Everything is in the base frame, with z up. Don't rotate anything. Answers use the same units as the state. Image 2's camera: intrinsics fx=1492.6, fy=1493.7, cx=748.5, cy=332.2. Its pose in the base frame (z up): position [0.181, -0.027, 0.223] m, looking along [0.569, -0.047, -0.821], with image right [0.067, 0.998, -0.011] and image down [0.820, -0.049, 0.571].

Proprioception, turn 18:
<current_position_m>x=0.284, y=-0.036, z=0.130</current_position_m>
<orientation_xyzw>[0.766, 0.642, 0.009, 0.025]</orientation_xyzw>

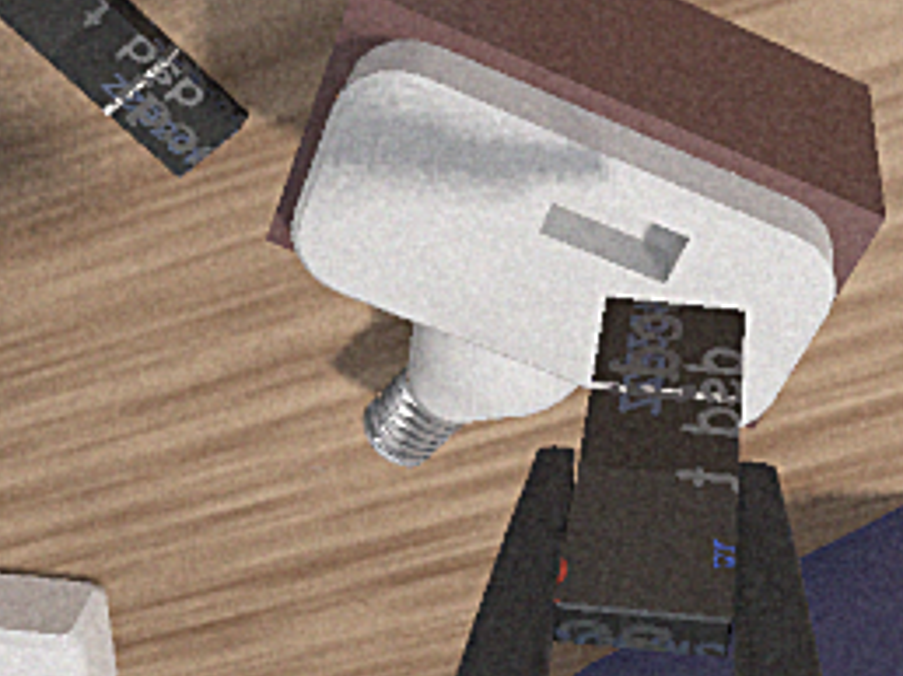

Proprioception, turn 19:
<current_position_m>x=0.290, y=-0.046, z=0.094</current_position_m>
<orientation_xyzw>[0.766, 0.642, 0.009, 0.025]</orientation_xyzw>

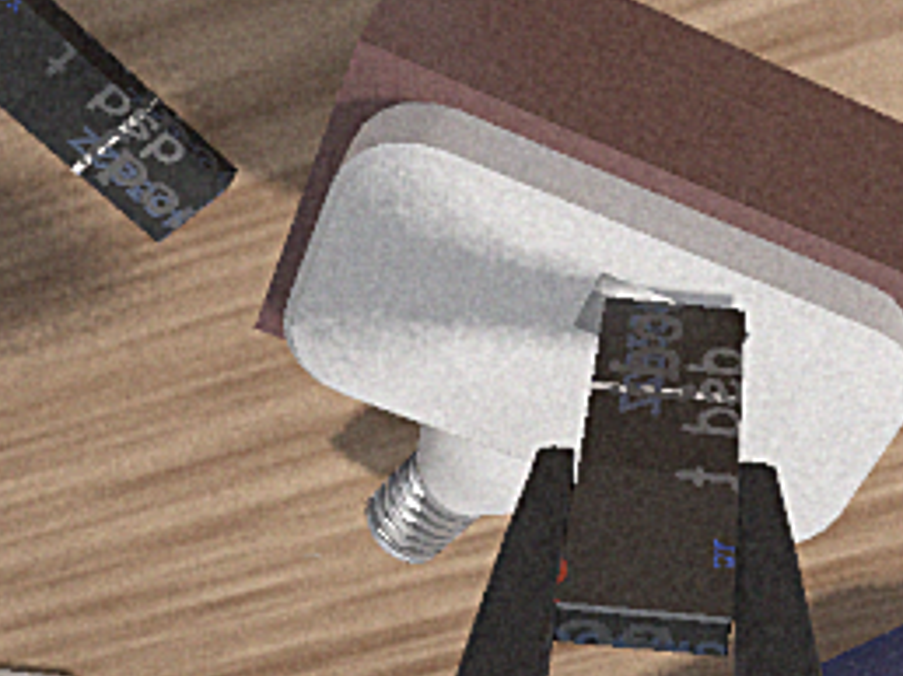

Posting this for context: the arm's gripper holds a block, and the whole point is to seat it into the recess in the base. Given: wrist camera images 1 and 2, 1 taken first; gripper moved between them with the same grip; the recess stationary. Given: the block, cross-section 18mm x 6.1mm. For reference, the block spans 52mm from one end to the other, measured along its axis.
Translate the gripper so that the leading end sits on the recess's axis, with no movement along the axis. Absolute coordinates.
x=0.293, y=-0.048, z=0.094

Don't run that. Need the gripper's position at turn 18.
x=0.284, y=-0.036, z=0.130
